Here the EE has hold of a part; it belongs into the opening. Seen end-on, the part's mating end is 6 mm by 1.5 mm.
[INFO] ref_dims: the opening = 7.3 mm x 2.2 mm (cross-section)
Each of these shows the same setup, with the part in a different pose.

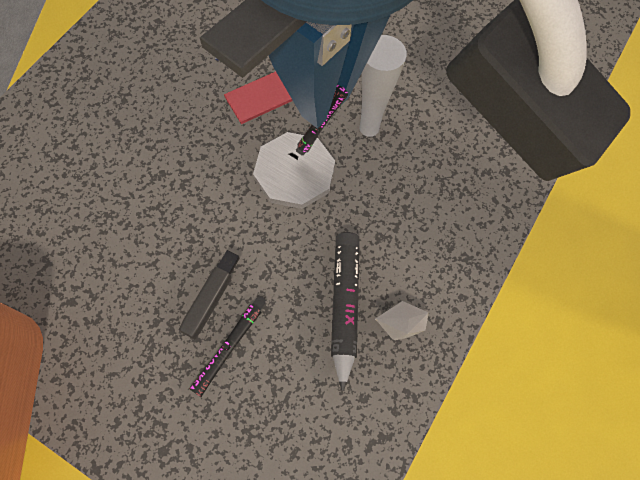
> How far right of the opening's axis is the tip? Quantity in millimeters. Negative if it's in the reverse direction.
3.4
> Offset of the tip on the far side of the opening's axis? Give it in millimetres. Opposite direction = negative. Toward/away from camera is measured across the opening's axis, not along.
-2.3
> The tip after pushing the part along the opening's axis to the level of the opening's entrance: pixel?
[299, 158]

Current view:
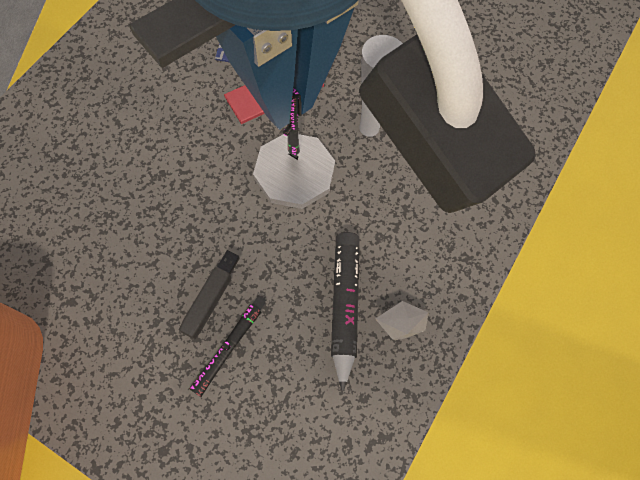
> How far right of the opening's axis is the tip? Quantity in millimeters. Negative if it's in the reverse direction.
0.0
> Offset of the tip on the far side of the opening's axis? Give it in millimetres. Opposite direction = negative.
-0.1
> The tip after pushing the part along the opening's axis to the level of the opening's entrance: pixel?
[293, 155]

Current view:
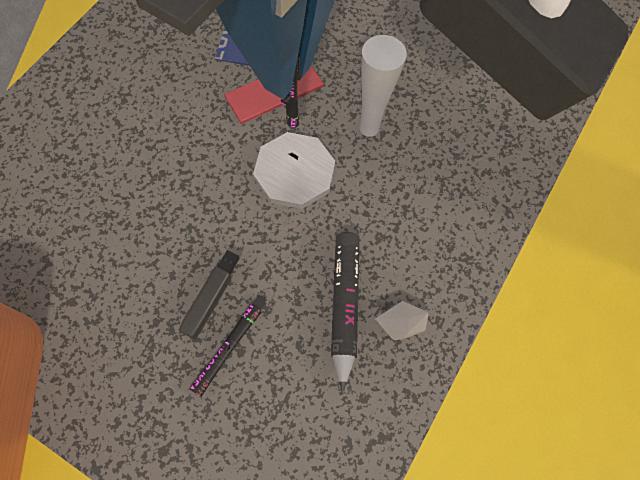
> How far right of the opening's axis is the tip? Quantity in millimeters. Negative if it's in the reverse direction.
0.0
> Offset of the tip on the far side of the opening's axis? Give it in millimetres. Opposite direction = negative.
0.0
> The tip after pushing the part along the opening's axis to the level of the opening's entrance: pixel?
[293, 155]

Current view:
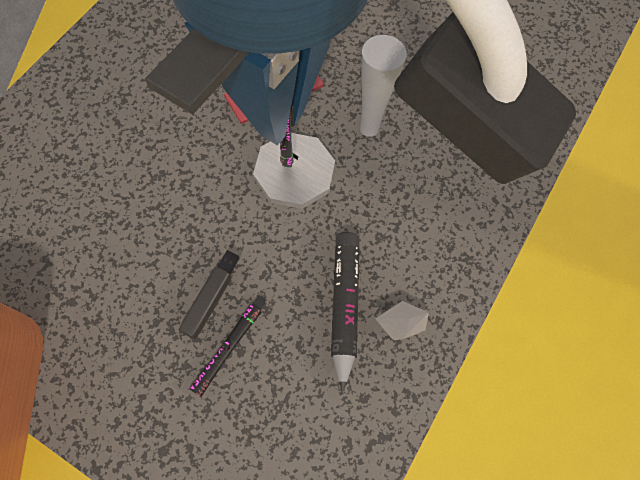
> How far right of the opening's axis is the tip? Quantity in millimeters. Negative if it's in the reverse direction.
-4.4
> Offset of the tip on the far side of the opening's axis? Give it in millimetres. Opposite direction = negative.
-7.7
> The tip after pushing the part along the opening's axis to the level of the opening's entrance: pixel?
[287, 166]

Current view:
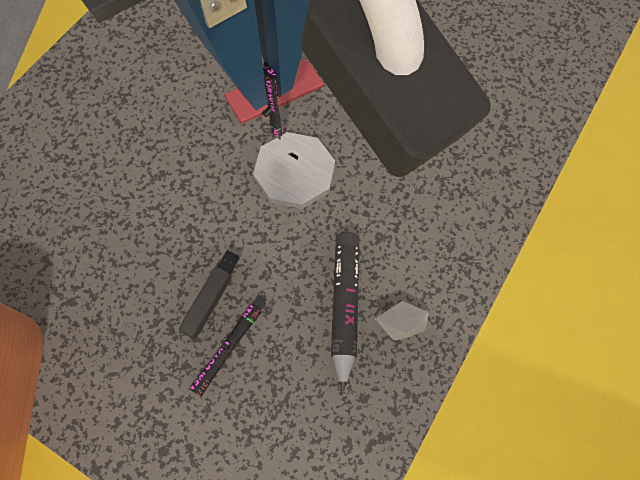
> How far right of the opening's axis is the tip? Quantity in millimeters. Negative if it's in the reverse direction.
-9.1
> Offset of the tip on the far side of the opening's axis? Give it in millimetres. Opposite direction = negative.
4.8
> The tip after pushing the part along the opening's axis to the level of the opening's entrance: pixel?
[279, 149]

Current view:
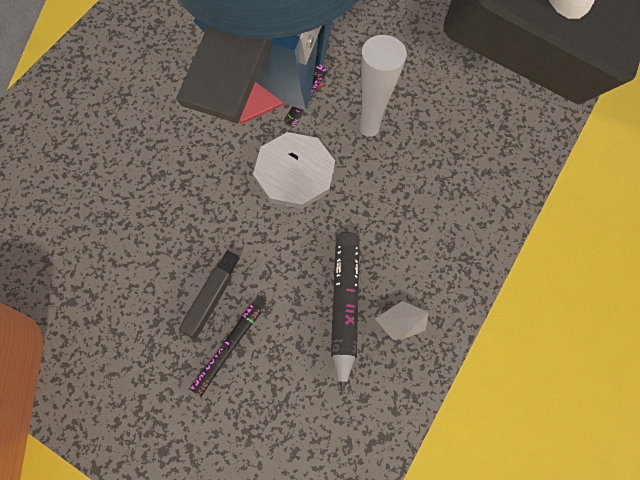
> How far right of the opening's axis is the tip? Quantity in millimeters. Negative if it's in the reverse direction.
-2.2
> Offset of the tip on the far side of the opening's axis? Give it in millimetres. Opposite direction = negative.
3.8
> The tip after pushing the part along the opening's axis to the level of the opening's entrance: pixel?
[290, 150]

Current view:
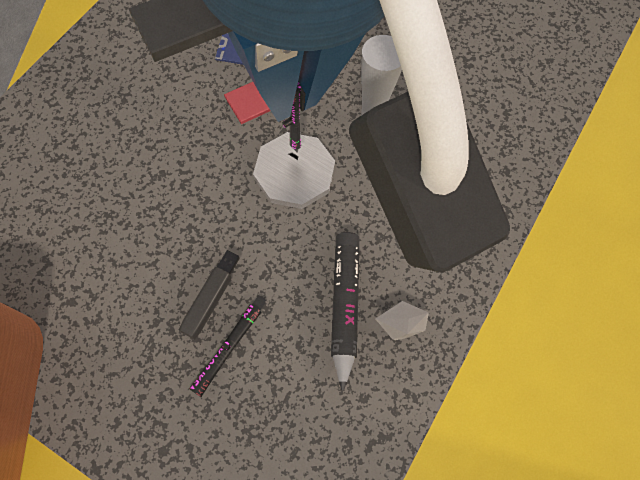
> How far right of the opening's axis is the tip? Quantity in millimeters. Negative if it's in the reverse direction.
1.1
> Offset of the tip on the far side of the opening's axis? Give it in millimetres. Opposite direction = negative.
-1.1
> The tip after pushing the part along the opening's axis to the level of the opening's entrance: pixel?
[295, 157]

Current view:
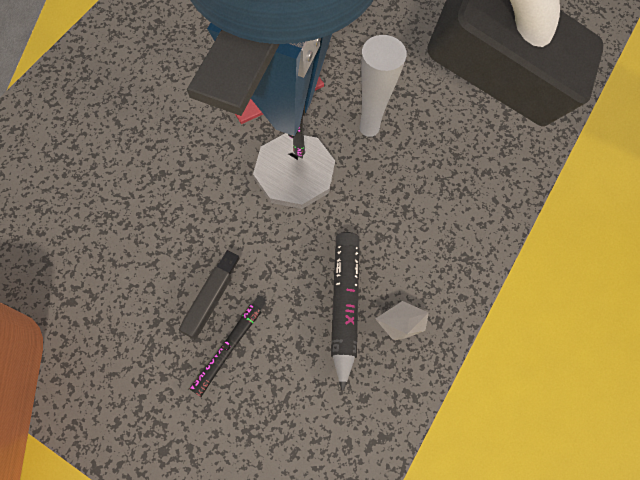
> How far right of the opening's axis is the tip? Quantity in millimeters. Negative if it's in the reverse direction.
3.4
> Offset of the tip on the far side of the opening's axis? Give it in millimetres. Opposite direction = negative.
-1.7
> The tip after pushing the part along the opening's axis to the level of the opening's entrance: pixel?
[299, 157]
